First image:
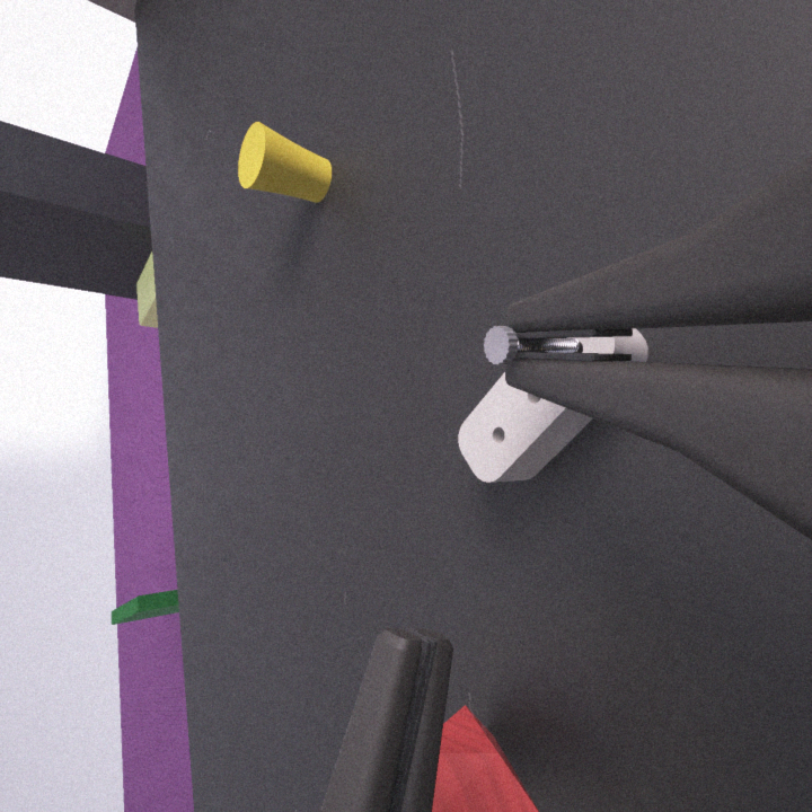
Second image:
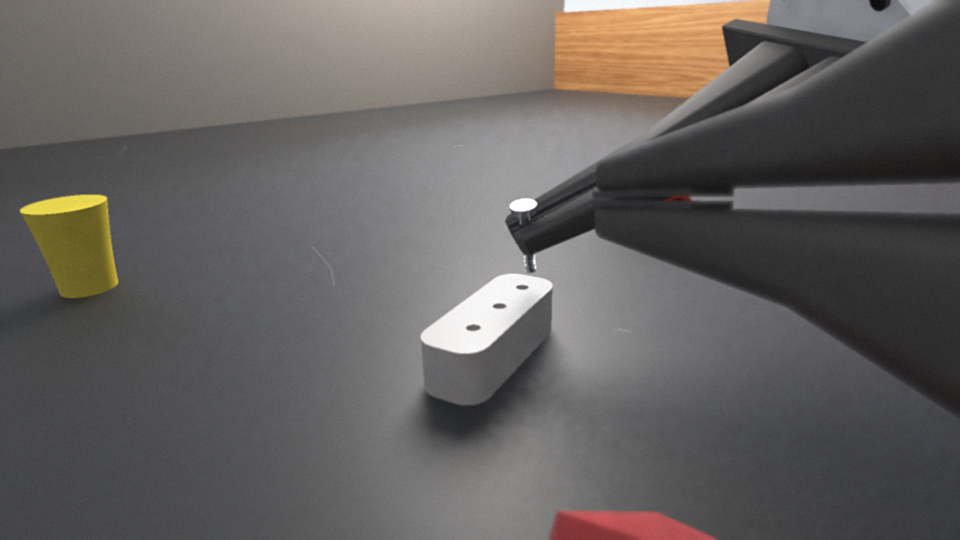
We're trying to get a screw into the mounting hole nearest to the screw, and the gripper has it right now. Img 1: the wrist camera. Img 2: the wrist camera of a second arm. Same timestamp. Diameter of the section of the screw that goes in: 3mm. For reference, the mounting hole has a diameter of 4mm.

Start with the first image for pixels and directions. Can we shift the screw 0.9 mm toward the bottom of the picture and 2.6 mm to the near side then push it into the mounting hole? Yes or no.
No. That move goes the wrong way. Swing the screw's rear end 8 degrees toward the top of the picture and 7 degrees to the near side, pivoting on its tip. Shift the screw 0.9 mm toward the bottom of the picture and 2.6 mm to the far side. Then guide it straight in.
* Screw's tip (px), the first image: (574, 345)
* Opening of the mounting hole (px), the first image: (575, 349)
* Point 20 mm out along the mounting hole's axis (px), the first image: (516, 337)
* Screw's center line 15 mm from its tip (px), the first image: (520, 345)
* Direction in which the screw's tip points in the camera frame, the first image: [0.85, -0.06, 0.52]
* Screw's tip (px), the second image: (530, 270)
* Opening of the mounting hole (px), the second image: (522, 287)
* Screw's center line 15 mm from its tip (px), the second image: (525, 224)
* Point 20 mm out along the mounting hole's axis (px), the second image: (522, 221)
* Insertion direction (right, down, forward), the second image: [0.02, 0.93, 0.37]
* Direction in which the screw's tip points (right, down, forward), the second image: [0.14, 0.86, 0.50]
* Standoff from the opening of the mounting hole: 4.7 mm
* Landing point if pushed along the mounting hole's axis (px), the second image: (530, 285)
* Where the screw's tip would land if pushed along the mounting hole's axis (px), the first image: (586, 347)
